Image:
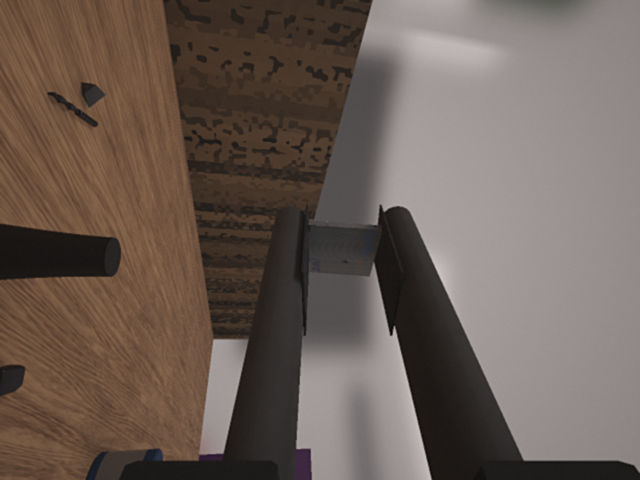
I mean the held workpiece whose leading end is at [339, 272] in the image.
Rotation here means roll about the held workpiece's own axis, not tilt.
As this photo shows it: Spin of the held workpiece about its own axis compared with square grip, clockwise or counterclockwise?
clockwise
